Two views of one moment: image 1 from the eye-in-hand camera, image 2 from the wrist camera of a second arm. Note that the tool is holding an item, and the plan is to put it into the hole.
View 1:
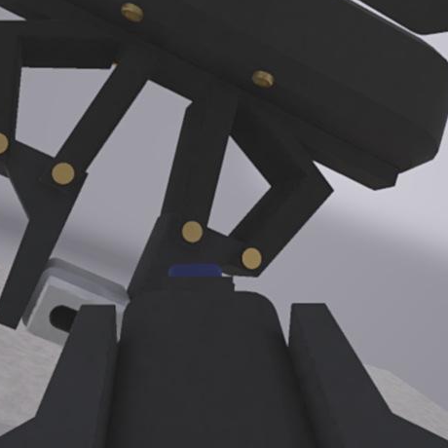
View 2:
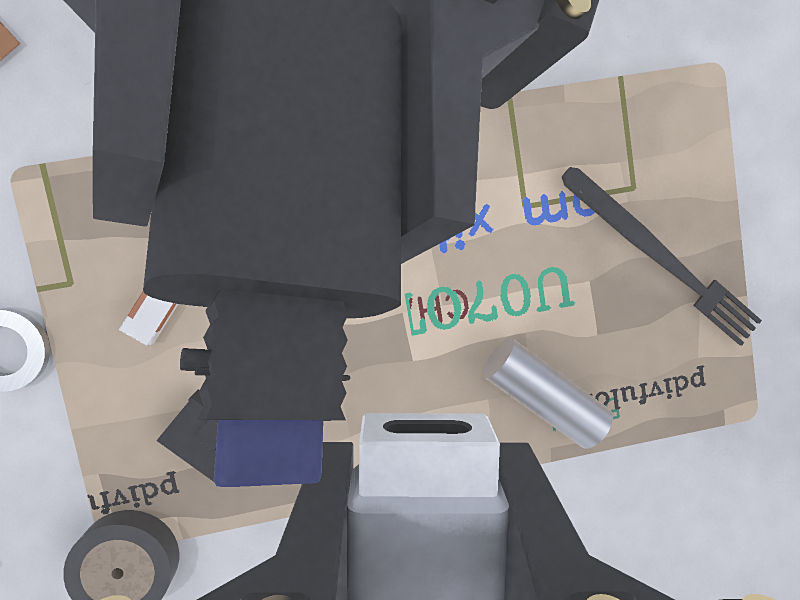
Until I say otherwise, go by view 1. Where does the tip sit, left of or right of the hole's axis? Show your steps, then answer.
Tip at [195, 271], hole at [78, 323]
Gap along the axis ≈ 1.6 mm
Pushed straight in, it lands at [193, 269]
Its miss has a component of 115.2 px right
Scale that way ≈ 4.94 px/mm
Offset = 115.2 / 4.94 = 23.3 mm
Final answer: Right
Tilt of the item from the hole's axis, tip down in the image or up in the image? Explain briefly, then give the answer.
Tip at [195, 271]
30 mm back along its center line: [203, 374]
If it were straight, that would be at [237, 307]
The difference has a component of 70.1 px down in the image
At about 6.69 px/mm, that's 70.1 / 6.69 = 10.5 mm
Its rear end leans asin(10.5 / 30) = 20° that way, so its tip points up in the image
Final answer: Up
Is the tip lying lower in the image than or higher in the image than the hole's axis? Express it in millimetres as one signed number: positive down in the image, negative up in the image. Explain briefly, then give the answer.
Tip at [195, 271], hole at [78, 323]
Gap along the axis ≈ 1.6 mm
Pushed straight in, it lands at [193, 269]
Its miss has a component of 49.0 px up in the image
Scale that way ≈ 4.99 px/mm
Offset = 49.0 / 4.99 = 9.8 mm
Final answer: -9.8
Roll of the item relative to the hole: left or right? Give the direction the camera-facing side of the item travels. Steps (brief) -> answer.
Across its tip, its midline runs from [170, 271] to [219, 271]
Matched to the hole, that would run from [172, 261] to [217, 280]
So it's rolled about 27° left
Final answer: Left
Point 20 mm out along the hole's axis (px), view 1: [78, 357]
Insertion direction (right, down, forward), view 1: [-0.19, 0.03, 0.98]
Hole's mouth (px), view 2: [427, 426]
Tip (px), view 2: [269, 483]
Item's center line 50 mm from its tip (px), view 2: [291, 46]
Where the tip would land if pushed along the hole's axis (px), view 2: [269, 498]
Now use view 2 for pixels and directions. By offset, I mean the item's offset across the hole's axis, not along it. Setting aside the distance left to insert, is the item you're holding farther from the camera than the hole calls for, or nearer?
Nearer
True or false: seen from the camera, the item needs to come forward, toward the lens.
False
